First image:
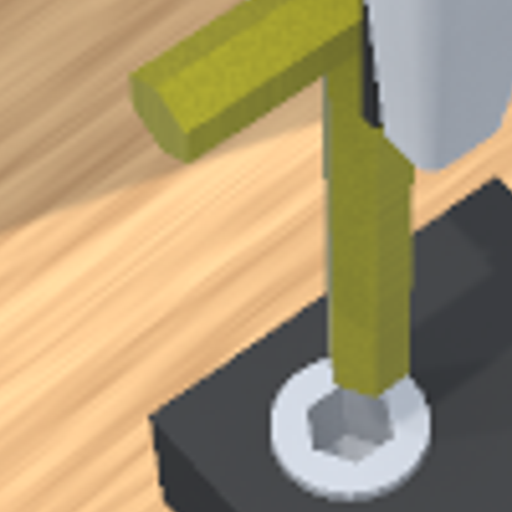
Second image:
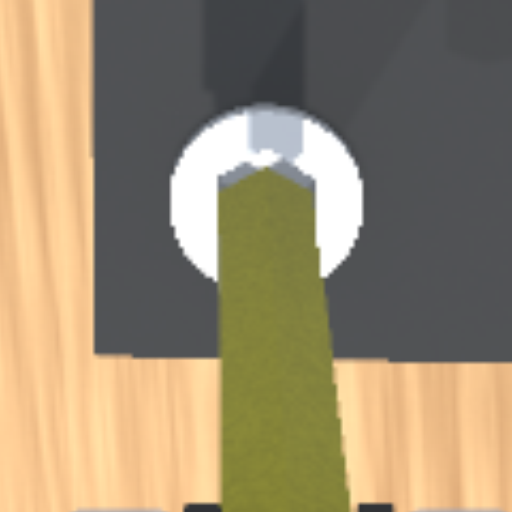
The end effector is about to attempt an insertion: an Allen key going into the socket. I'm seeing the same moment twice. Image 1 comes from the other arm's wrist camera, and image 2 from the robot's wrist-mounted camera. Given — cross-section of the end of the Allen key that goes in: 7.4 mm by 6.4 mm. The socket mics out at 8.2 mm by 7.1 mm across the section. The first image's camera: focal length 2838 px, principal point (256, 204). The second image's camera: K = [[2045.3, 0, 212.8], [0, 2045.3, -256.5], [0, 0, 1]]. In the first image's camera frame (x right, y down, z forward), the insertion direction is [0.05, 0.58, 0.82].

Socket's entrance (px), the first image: (349, 423)
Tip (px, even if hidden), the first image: (368, 364)
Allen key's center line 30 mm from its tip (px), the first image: (368, 165)
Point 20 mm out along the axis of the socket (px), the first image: (343, 297)
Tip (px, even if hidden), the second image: (265, 214)
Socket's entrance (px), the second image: (266, 203)
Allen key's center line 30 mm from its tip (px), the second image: (279, 438)
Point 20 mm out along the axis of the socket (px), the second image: (263, 330)
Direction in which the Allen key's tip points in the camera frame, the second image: [0.00, -0.18, 0.98]
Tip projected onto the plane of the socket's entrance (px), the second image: (266, 173)
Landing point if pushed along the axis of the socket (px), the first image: (369, 408)

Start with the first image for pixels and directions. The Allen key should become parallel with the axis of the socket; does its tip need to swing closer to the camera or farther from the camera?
Closer

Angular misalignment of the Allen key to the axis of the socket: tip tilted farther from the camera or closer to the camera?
Farther

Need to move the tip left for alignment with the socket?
Yes

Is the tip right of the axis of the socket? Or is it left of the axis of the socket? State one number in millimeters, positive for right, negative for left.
1.8

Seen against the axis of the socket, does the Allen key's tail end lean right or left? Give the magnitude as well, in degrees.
Right, 1°

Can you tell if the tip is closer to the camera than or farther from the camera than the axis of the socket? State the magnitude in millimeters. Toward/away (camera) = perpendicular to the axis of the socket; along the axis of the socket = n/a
Farther, 1.4 mm

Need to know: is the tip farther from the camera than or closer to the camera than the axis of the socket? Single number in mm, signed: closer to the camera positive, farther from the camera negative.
-1.4
